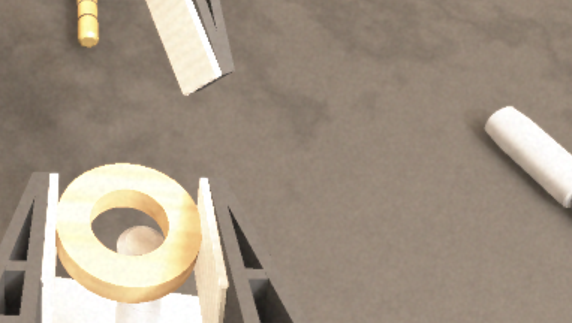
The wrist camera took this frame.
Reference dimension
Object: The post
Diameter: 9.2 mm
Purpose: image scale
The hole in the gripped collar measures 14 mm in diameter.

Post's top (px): (141, 241)
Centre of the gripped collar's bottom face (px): (126, 239)
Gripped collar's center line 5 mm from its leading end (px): (129, 222)
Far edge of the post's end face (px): (142, 227)
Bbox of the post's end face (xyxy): [125, 227, 158, 255]
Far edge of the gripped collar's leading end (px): (129, 182)
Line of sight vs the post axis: 36°
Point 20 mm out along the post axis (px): (145, 171)
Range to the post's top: 17.1 cm
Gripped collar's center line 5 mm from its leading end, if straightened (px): (126, 221)

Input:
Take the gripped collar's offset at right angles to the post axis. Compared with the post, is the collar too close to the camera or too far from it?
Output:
Too close

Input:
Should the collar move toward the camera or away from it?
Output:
away
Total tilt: 5°
